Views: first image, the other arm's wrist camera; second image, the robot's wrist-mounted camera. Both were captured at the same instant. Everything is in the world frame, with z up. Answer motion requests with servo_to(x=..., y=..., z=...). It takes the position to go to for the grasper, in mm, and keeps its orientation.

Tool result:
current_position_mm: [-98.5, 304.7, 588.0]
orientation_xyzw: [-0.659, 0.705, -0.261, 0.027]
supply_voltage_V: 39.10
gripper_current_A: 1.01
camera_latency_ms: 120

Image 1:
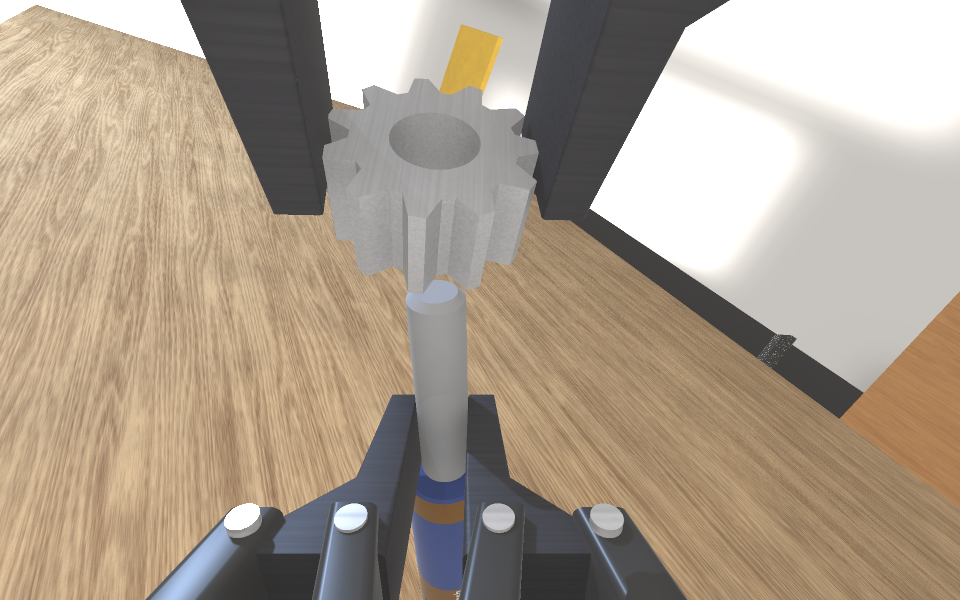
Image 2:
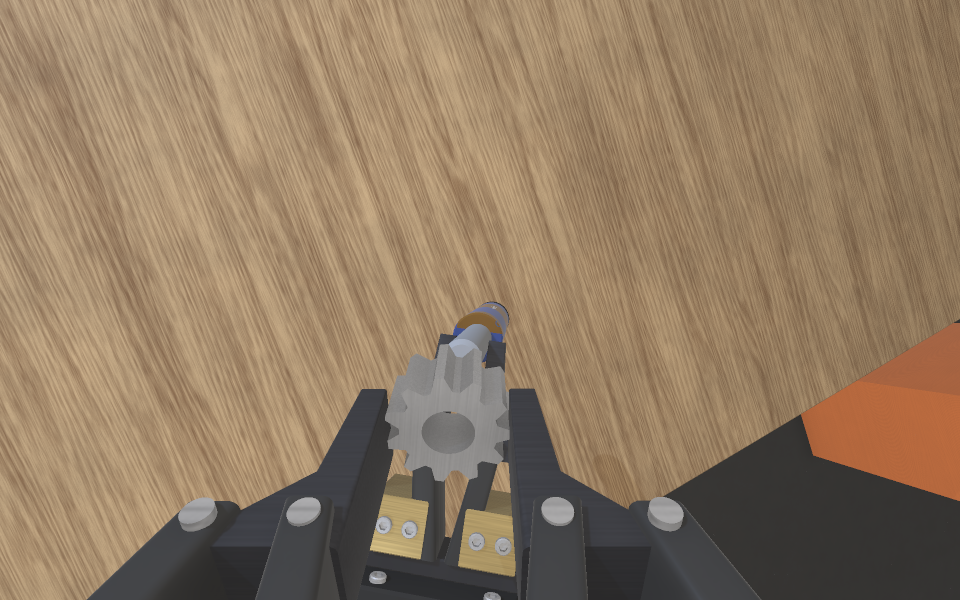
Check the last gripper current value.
1.01 A
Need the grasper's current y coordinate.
304.7
